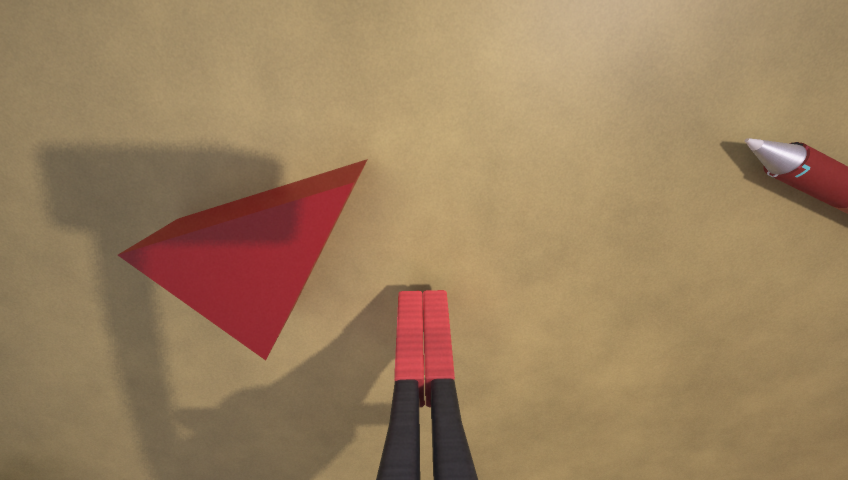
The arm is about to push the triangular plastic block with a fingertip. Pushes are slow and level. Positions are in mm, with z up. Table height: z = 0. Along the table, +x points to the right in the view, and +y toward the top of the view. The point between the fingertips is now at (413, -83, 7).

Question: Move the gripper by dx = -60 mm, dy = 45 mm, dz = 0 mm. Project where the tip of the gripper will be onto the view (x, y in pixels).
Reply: (238, 198)

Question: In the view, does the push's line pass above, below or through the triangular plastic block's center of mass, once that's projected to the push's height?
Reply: Above it

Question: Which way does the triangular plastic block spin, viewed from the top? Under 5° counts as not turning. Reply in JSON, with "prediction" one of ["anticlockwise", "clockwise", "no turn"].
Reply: {"prediction": "anticlockwise"}
